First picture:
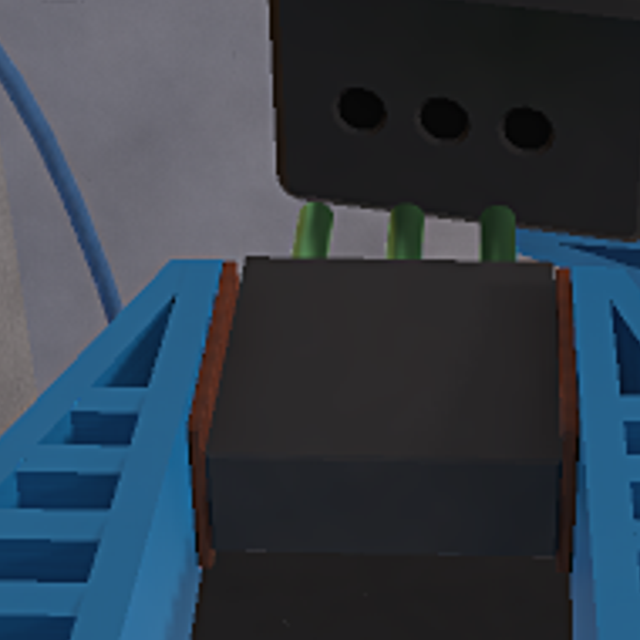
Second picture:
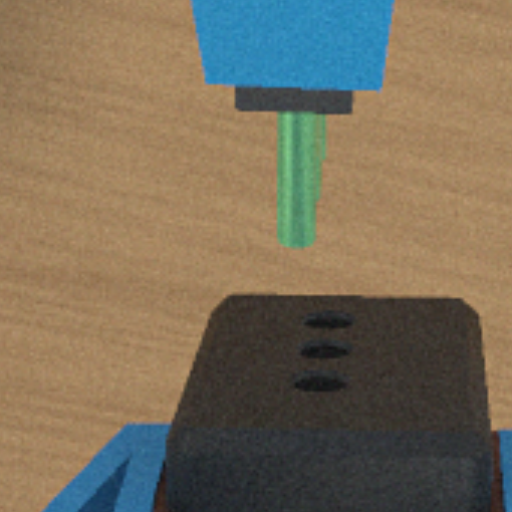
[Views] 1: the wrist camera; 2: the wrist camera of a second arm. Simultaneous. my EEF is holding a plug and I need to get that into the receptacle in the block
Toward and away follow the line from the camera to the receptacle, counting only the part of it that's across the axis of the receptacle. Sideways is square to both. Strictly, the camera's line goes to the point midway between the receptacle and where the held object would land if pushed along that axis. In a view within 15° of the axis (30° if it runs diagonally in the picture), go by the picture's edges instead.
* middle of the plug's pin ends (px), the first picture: [406, 218]
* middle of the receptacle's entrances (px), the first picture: [442, 122]
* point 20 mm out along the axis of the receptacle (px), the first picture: [388, 237]
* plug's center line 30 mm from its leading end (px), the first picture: [390, 429]
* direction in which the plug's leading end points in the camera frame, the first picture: [0.01, -0.51, 0.86]
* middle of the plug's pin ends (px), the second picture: [302, 196]
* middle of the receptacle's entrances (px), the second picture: [324, 348]
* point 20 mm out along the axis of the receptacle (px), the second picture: [324, 129]
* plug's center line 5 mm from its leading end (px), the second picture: [303, 143]
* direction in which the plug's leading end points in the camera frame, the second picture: [-0.04, 0.85, 0.52]
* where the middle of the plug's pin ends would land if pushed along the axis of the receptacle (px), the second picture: [303, 348]
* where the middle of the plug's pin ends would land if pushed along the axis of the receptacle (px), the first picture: [443, 139]
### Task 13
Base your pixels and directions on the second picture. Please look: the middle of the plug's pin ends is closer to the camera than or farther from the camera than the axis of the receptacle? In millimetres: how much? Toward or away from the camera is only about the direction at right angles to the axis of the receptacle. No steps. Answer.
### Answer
0.0 mm
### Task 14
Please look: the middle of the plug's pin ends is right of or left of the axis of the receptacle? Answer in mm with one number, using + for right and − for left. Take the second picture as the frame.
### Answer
-1.8
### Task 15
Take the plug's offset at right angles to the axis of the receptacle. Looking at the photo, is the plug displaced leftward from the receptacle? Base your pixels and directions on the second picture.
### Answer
Yes
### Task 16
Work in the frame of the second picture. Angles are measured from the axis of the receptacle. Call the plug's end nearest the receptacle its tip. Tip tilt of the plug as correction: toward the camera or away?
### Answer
As correction, the tip should be tilted 12° toward the camera.
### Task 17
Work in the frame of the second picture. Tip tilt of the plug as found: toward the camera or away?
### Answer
As found, the tip is tilted 12° away from the camera.
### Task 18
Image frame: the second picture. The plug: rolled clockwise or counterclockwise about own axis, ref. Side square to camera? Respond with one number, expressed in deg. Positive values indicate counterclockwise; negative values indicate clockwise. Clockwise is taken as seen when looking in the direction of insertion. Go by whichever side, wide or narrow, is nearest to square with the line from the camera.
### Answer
-4
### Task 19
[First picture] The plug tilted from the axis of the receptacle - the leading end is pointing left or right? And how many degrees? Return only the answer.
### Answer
left, 10°
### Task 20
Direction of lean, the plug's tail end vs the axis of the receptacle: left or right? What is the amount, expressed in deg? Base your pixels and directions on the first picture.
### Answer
right, 10°
